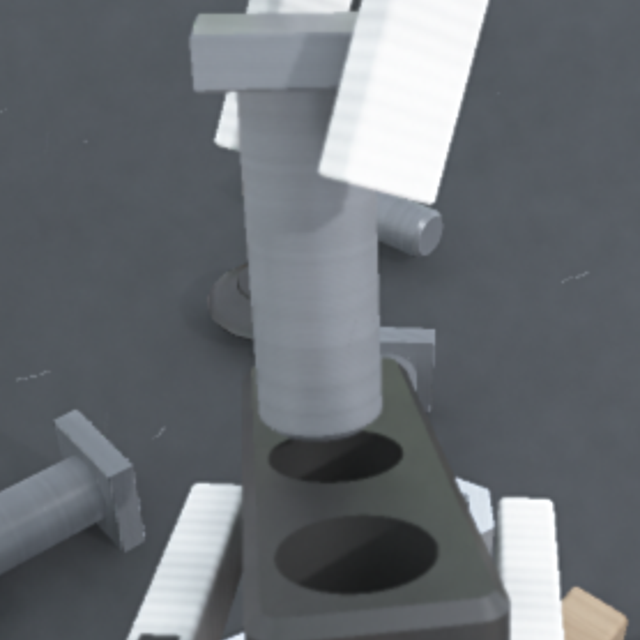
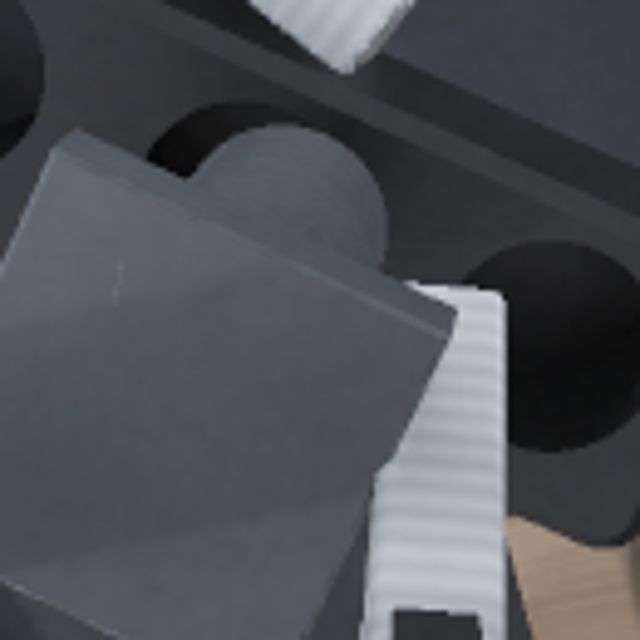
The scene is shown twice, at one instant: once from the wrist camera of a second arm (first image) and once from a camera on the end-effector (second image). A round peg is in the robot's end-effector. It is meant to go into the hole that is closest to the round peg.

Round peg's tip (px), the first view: [321, 418]
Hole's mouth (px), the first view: [336, 454]
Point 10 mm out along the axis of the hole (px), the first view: [334, 400]
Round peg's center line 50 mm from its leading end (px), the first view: [307, 138]
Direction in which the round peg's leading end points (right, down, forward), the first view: [0.00, 0.93, 0.36]
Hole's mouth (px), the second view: [243, 209]
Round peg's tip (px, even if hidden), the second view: [286, 223]
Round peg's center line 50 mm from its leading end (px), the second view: [204, 363]
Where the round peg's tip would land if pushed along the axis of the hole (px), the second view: [290, 209]
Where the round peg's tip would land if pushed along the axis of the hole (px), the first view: [322, 445]

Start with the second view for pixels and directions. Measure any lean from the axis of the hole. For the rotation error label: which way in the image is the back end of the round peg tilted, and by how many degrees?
Left, 4°

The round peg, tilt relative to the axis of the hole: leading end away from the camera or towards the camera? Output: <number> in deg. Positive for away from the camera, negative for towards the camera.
2

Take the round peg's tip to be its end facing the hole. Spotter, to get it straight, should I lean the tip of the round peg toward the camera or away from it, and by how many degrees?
Toward the camera, 2°
